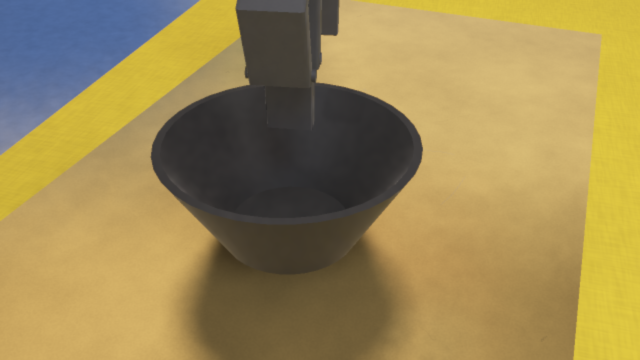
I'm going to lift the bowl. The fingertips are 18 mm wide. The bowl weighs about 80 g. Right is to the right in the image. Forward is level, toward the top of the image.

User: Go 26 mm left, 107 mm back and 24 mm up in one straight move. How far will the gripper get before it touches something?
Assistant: All the way
